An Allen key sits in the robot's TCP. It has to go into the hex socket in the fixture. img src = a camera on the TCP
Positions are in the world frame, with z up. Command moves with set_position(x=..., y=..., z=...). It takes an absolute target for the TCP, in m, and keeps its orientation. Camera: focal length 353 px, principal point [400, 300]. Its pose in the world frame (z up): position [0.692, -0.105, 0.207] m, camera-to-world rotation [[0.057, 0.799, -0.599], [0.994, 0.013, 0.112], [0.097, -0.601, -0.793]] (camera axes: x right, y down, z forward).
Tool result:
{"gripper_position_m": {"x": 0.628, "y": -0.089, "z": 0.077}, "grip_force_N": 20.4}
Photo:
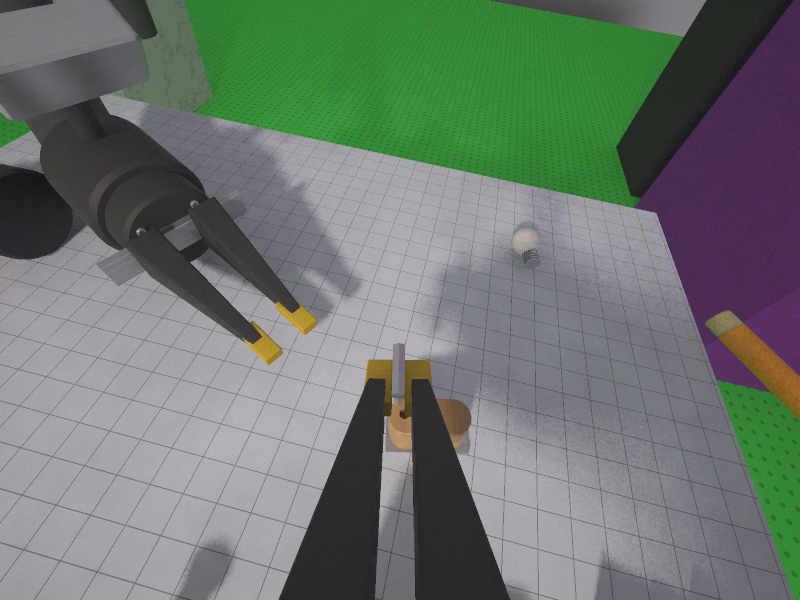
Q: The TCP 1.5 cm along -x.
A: set_position(x=0.613, y=-0.089, z=0.077)

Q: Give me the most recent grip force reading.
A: 20.4 N

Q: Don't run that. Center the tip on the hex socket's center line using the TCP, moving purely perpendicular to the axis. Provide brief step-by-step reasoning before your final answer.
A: Now at {"x": 0.628, "y": -0.089, "z": 0.077}
Move by {"x": 0.001, "y": 0.003, "z": 0.000}
x: 0.628 + 0.001 = 0.629
y: -0.089 + 0.003 = -0.086
z: 0.077 + 0.000 = 0.077
=> set_position(x=0.629, y=-0.086, z=0.077)
